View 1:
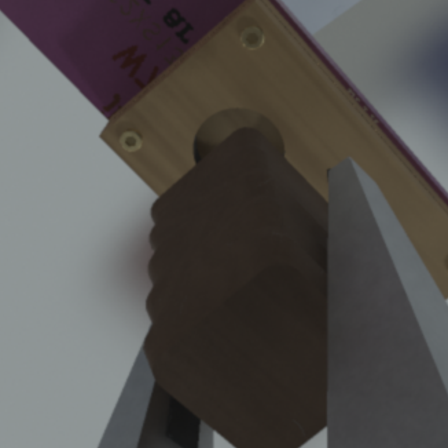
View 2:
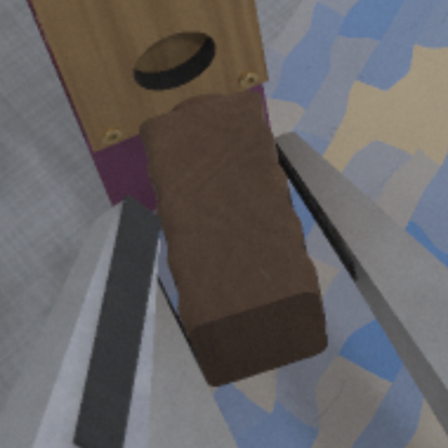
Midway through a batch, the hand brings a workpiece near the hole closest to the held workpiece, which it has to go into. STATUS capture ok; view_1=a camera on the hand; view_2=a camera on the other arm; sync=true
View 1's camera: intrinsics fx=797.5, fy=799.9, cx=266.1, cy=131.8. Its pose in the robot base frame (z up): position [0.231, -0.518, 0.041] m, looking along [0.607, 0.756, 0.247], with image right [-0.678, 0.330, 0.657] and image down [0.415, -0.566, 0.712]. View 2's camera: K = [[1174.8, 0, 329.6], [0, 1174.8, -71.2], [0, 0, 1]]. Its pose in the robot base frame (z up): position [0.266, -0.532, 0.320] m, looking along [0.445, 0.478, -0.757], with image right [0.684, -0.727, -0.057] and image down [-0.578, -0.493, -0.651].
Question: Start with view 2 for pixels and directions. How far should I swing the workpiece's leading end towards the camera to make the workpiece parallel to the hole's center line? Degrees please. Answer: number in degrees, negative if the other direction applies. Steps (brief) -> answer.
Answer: If it were straight, the workpiece would be seen about 58° from end-on
It's seen about 52° from end-on
Its back end leans 58 - 52 = 6° nearer to the camera, so its leading end points further from the camera
Answer: 6
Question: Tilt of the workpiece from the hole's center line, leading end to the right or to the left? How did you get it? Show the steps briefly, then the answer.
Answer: Leading end at (202, 119)
50 mm back along its center line: (253, 310)
If it were straight, that would be at (287, 308)
The difference has a component of 32.4 px to the left
At about 5.02 px/mm, that's 32.4 / 5.02 = 6.5 mm
Its back end leans asin(6.5 / 50) = 7° that way, so its leading end points to the right
Answer: Right
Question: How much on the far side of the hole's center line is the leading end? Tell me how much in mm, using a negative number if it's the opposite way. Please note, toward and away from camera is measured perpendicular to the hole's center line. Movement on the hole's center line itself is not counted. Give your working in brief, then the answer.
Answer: View 2: leading end at (202, 119), hole at (175, 61)
View 1: leading end at (240, 199), hole at (238, 151)
Let g be the gap along the axis, d the offset away from view 2's camera, and s the offset to the right in view 2
s ≈ 0.2 mm
In view 2 it looks 14.7 mm out along the axis: 0.81 g + 0.58 d = 14.7
In view 1 it looks 2.4 mm across the axis (right is positive): -0.85 d - 0.53 s = 2.4
Solving: g = 20.3 mm, d = -2.9 mm
Answer: -2.9
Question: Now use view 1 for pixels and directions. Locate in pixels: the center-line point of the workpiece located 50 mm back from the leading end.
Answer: (268, 342)
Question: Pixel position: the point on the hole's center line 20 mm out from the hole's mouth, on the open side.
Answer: (230, 189)
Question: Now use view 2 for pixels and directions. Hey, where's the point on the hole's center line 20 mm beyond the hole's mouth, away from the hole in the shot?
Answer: (204, 125)
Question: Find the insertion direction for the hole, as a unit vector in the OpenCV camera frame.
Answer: [-0.42, -0.67, 0.61]
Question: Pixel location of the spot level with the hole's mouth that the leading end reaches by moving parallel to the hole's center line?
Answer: (173, 54)
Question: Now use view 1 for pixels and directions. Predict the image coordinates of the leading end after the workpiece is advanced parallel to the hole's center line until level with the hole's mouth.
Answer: (247, 160)
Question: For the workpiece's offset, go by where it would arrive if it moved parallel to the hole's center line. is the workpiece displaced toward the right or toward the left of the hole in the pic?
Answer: toward the right
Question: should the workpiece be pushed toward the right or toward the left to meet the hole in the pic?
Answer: toward the left
